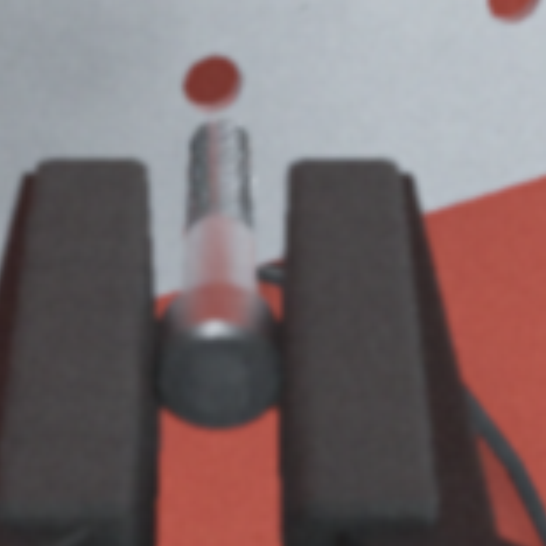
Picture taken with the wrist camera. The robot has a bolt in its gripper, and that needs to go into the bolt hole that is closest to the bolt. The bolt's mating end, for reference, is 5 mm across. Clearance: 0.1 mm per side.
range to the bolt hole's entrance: 11.8 cm
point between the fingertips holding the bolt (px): [218, 295]
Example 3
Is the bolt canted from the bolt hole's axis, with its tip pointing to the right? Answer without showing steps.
yes
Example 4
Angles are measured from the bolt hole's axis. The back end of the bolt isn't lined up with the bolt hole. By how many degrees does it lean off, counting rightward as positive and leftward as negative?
-15°
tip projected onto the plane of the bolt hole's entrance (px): [194, 102]
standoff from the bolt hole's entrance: 9 mm
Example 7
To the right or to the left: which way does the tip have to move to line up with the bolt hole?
right
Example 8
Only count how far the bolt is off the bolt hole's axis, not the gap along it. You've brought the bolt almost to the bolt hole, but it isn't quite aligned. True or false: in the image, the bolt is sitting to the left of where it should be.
True
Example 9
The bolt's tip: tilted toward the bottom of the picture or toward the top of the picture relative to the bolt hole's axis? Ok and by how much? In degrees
1 degree up
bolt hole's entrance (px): [213, 84]
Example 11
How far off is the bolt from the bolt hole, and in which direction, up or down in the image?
1 mm down
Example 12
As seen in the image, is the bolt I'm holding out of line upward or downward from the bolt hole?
downward
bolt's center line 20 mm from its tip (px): [219, 278]
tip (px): [220, 144]
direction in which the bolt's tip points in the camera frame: [0.00, -0.45, 0.89]
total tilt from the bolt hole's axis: 15 degrees
